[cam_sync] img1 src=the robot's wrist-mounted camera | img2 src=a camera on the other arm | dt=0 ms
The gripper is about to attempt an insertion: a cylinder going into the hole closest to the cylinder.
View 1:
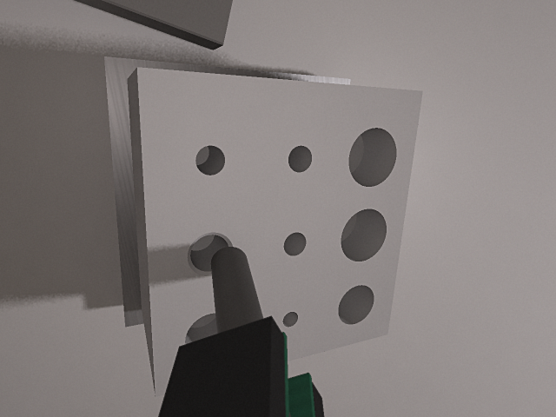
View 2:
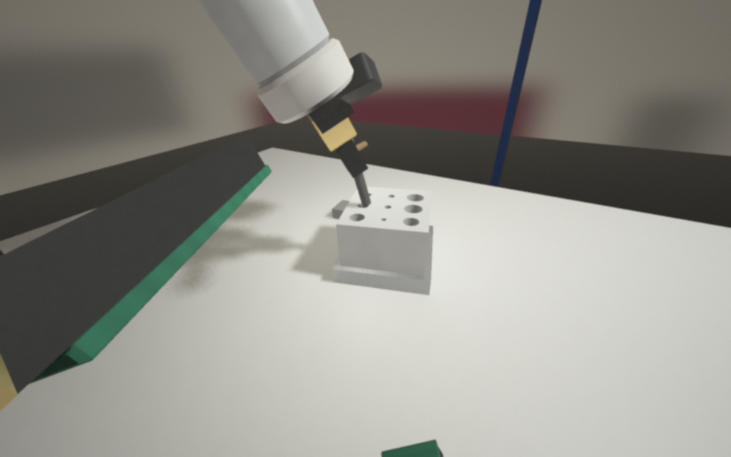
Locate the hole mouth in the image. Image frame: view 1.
(211, 254)

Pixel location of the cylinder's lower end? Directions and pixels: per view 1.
(229, 262)

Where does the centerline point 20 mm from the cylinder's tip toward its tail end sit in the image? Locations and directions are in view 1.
(238, 315)

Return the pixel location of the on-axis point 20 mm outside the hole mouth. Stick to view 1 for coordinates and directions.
(236, 292)

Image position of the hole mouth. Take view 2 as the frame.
(363, 205)

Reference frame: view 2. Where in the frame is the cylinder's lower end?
(366, 203)

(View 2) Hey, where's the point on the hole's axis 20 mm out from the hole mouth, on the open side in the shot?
(362, 185)

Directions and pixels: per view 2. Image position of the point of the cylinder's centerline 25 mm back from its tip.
(359, 179)

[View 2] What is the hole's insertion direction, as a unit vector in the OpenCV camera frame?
[0.04, 0.85, 0.53]

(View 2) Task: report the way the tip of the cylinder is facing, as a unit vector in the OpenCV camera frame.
[0.25, 0.78, 0.57]

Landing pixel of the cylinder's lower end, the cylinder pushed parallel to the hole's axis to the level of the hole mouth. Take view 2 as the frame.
(366, 206)

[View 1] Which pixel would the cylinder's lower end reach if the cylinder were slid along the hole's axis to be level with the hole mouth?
(226, 258)

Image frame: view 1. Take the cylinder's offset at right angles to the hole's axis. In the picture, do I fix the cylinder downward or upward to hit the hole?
Fix it upward in the picture.

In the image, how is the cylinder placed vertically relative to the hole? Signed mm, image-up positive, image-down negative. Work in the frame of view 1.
-1.7 mm

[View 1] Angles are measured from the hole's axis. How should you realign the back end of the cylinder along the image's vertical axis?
Tilt it up

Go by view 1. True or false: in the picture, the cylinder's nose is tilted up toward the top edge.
True

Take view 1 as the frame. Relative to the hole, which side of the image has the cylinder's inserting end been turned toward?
Right

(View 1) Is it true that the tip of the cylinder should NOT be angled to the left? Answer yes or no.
no

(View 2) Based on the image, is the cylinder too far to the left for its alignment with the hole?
No

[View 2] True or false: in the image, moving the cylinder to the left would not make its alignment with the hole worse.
True
